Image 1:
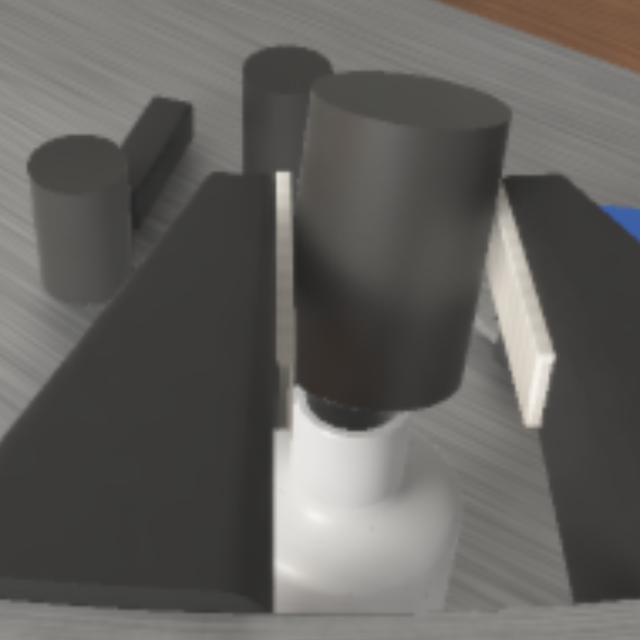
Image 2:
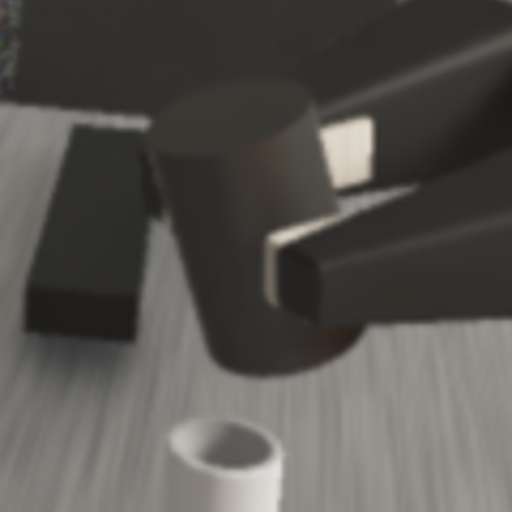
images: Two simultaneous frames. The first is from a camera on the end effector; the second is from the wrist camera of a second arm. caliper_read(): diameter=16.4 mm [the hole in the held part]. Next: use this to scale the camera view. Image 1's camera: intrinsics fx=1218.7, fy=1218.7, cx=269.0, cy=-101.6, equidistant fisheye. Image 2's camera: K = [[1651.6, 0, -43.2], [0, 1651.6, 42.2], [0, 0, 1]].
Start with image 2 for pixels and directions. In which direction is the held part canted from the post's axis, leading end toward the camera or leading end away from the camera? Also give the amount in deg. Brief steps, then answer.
If it were straight, the held part would be seen about 65° from end-on
It's seen about 59° from end-on
Its upper end leans 65 - 59 = 6° toward the camera, so its leading end points away from the camera
So: Away, 6 degrees
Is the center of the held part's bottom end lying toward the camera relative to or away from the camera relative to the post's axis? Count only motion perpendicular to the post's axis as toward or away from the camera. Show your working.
Image 2: leading end at (286, 333), post at (224, 444)
Image 1: leading end at (368, 366), post at (354, 394)
Let g be the gap along the axis, d the offset away from image 2's camera, and s the offset to the right in image 2
s ≈ 6.3 mm
In image 2 it looks 14.5 mm out along the axis: 0.87 g + 0.49 d - 0.01 s = 14.5
In image 1 it looks 1.2 mm across the axis (right is positive): 0.86 d - 0.52 s = 1.2
Solving: g = 13.8 mm, d = 5.2 mm
So: Away
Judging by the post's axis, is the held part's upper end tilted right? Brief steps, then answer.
Leading end at (286, 333)
30 mm back along its center line: (228, 119)
If it were straight, that would be at (309, 105)
The difference has a component of 79.9 px left
At about 8.5 px/mm, that's 79.9 / 8.5 = 9.4 mm
Its upper end leans asin(9.4 / 30) = 18° that way, so its leading end points right
So: No
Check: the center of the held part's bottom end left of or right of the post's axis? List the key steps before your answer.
Leading end at (286, 333), post at (224, 444)
Gap along the axis ≈ 13.7 mm
Pushed straight on, it lands at (276, 431)
Its miss has a component of 50.7 px right
Scale that way ≈ 8.08 px/mm
Offset = 50.7 / 8.08 = 6.3 mm
So: Right
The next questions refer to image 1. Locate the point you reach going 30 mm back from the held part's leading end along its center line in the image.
(411, 103)
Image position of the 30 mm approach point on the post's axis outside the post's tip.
(371, 204)
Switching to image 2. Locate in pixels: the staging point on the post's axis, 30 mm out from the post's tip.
(245, 221)
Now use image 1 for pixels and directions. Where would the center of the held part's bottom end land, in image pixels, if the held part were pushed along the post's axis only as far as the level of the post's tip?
(360, 445)
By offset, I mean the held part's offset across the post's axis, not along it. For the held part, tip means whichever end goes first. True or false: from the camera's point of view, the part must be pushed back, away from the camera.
True
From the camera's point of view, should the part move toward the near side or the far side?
Toward the far side.
